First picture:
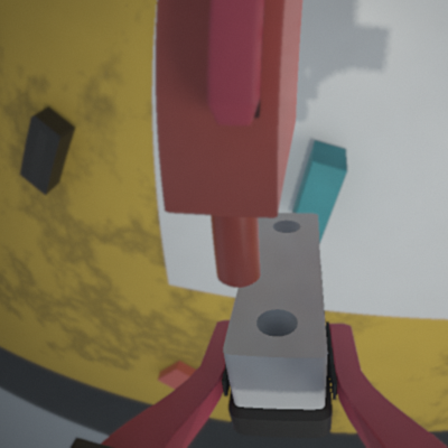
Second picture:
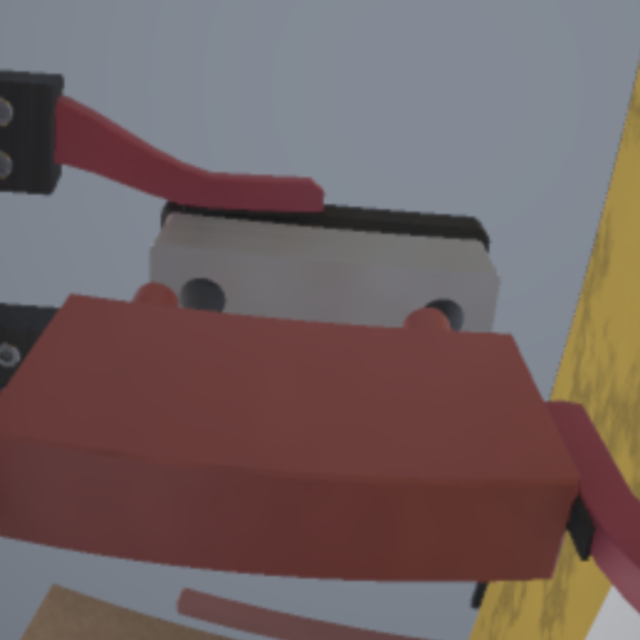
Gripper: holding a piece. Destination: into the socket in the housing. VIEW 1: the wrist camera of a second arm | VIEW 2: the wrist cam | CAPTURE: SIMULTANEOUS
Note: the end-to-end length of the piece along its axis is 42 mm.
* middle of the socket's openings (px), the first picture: (282,265)
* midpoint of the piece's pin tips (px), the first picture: (254,221)
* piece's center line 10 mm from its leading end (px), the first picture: (253,169)
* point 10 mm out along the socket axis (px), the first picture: (282,222)
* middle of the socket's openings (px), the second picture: (322,311)
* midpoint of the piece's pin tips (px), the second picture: (291,316)
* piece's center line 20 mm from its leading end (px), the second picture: (284,395)
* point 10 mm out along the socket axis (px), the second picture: (322,342)
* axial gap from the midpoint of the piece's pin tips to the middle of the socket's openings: 12 mm
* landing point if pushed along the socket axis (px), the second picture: (294,279)
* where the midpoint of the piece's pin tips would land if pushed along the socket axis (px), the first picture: (257,276)
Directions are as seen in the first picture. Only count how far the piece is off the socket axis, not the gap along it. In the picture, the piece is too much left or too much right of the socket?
Too much left
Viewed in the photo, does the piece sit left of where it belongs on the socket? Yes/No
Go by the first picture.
Yes
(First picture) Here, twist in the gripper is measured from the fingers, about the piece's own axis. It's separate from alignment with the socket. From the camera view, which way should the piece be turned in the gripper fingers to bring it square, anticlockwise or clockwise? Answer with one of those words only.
anticlockwise
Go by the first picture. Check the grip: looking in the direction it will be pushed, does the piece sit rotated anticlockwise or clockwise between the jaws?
It sits rotated clockwise between the jaws.
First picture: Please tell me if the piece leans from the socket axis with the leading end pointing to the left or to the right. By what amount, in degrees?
0°
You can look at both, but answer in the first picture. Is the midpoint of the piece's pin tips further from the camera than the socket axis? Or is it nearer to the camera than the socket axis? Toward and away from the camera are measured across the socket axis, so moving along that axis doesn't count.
nearer
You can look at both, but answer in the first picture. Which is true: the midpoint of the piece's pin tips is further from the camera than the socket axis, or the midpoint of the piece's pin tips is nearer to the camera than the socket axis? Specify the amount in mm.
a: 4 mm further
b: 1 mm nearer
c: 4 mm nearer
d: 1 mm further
c
